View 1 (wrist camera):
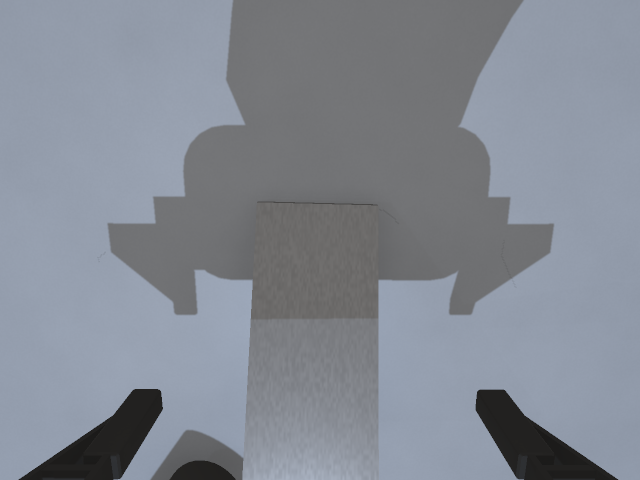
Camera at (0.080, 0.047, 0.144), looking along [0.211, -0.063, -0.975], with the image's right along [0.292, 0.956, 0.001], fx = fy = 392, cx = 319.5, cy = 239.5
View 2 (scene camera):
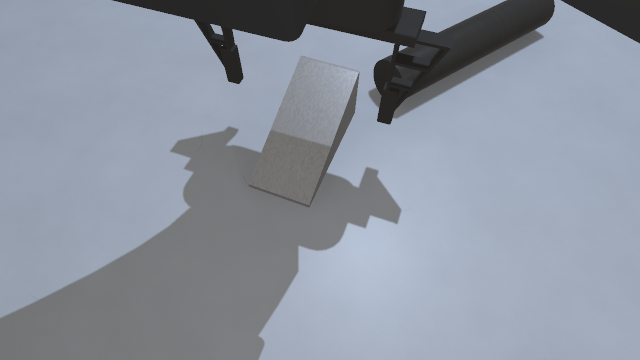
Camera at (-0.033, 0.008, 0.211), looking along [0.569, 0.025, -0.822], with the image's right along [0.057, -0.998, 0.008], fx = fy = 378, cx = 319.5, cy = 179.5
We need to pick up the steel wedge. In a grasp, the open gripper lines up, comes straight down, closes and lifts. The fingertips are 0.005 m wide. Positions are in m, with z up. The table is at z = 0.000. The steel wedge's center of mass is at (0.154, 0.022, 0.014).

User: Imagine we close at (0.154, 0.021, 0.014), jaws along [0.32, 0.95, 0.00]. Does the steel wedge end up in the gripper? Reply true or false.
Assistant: true
